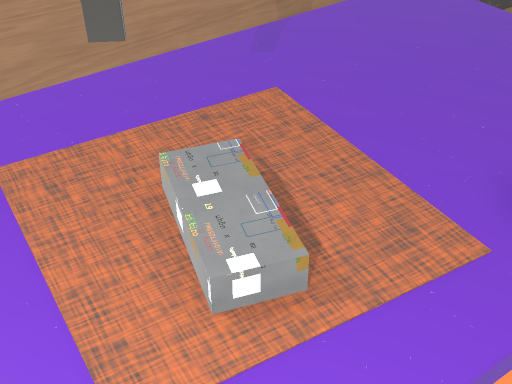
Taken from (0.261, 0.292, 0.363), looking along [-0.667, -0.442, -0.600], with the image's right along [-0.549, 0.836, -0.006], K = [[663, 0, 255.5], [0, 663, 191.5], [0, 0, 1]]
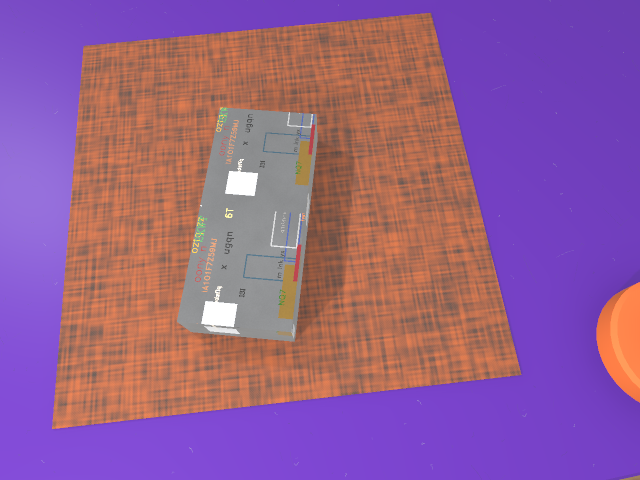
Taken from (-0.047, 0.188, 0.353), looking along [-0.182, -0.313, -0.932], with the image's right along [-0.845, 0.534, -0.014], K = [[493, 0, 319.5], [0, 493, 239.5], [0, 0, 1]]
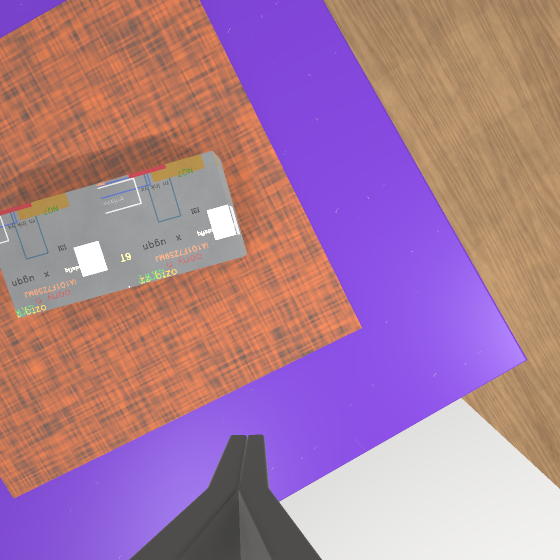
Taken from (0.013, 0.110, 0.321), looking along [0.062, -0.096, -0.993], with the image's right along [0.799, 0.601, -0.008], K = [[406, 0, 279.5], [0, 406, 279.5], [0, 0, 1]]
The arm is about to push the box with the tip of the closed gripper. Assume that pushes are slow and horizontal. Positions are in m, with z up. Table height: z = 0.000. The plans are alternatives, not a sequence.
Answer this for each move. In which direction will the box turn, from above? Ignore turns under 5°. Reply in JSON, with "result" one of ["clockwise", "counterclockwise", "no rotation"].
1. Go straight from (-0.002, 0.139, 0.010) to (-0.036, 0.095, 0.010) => {"result": "no rotation"}
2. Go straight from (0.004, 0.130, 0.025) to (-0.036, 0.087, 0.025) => {"result": "no rotation"}
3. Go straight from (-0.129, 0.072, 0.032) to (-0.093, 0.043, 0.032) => {"result": "no rotation"}
